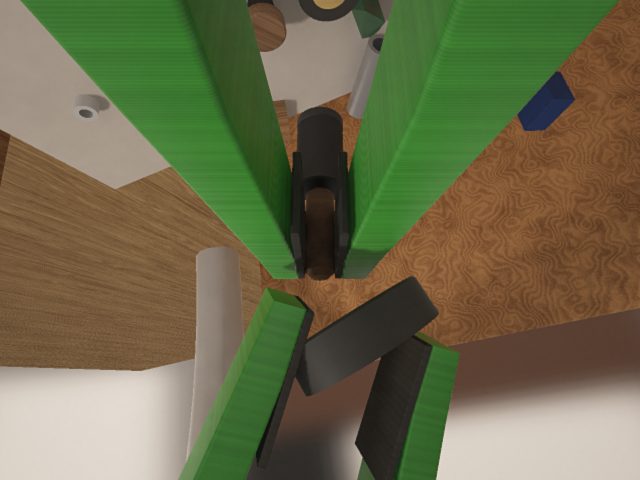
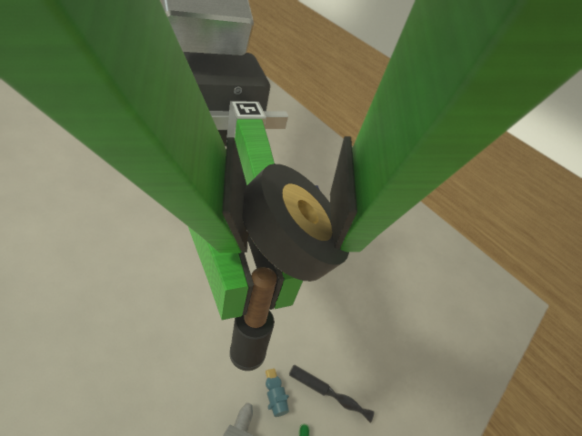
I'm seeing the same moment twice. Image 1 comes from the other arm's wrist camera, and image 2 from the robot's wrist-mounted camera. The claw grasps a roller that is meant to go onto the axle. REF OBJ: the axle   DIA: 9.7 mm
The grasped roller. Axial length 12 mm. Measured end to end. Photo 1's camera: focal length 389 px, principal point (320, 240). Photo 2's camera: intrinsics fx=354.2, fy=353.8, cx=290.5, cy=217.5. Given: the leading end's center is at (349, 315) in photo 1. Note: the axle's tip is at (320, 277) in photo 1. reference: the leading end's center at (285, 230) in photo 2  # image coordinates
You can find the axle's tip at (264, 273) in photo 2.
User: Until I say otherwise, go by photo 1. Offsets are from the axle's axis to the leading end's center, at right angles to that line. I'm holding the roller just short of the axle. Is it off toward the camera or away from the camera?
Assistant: It's off toward the camera.

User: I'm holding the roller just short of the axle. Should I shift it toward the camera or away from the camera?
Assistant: I should shift it away from the camera.

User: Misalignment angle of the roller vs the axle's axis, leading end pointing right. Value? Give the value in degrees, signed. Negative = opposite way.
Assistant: -31

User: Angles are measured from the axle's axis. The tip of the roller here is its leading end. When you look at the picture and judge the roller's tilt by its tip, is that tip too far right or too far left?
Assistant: The tip is too far left.

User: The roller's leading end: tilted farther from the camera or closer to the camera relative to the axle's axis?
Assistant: closer

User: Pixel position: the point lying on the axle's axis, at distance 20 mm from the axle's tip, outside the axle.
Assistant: (320, 341)

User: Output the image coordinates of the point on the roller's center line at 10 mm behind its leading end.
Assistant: (368, 346)

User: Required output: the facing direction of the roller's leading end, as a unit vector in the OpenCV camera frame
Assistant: [-0.52, -0.83, 0.23]

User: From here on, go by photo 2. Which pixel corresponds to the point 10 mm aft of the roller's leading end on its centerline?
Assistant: (304, 214)

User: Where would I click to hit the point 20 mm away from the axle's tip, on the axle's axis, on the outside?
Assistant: (272, 237)

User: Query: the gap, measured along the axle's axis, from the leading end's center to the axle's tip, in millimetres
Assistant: 14 mm

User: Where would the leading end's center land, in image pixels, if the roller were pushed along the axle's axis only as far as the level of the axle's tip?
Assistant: (279, 255)

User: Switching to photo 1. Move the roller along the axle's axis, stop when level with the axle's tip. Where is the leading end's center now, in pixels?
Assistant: (347, 269)

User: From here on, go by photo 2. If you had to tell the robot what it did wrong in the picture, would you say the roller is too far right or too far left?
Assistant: I'd say it's too far right.

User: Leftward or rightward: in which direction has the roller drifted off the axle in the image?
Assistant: Rightward

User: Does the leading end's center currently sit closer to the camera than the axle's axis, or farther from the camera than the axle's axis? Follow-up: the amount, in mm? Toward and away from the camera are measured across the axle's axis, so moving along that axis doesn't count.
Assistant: farther, 11 mm

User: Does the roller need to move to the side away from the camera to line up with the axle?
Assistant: No
